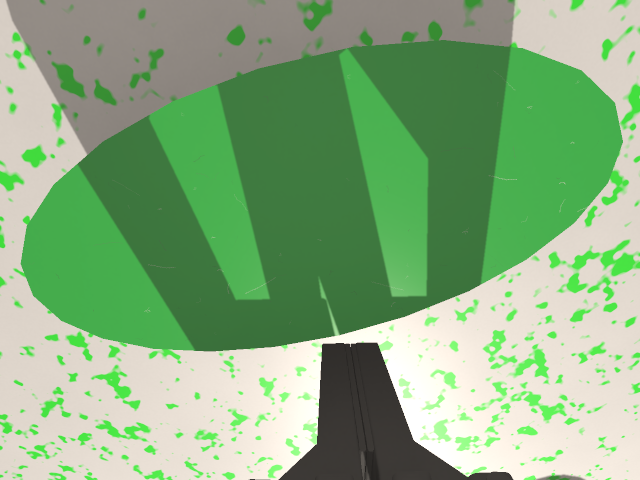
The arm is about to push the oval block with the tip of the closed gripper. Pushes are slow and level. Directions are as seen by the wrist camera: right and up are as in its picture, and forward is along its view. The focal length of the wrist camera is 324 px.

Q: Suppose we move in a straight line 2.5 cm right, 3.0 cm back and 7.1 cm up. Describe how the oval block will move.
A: It slides, and turns counterclockwise by about 35° (seen from above).

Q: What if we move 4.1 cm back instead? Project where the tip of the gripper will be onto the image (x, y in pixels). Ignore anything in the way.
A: (371, 447)

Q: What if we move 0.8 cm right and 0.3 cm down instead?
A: (377, 368)
